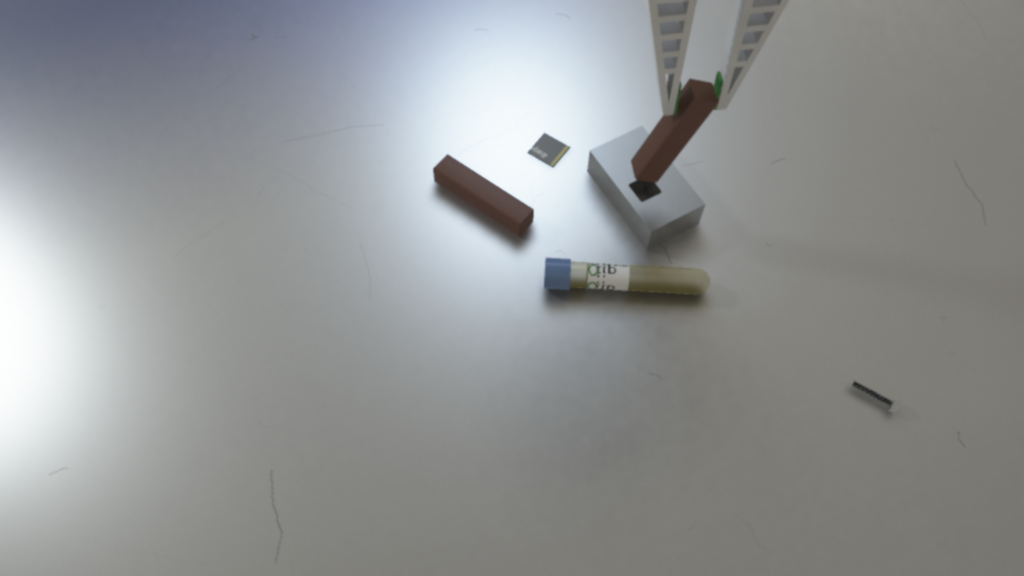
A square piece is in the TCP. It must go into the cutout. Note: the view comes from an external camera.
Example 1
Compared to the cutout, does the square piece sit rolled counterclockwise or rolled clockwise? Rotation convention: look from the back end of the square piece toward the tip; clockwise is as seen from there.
clockwise
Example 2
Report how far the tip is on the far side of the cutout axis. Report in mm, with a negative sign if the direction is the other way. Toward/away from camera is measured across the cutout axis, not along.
-6
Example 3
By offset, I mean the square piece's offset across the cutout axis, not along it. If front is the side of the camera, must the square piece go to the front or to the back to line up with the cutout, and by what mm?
To the back, 6 mm.
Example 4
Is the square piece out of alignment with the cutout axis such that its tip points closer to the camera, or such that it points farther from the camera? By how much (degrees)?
10° closer
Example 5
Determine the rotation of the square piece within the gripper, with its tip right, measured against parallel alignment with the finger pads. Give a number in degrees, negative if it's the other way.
-22
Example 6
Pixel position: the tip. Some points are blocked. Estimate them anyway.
(644, 171)
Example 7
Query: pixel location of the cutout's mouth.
(645, 188)
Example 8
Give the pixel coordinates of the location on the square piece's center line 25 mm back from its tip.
(668, 138)
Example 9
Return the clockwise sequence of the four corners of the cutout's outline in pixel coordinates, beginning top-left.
(627, 184), (648, 174), (662, 192), (641, 202)
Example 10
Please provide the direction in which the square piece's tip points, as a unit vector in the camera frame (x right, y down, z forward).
[-0.35, 0.52, 0.78]
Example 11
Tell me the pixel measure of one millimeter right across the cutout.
2.0
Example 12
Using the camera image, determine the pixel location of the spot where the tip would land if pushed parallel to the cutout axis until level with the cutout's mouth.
(638, 197)
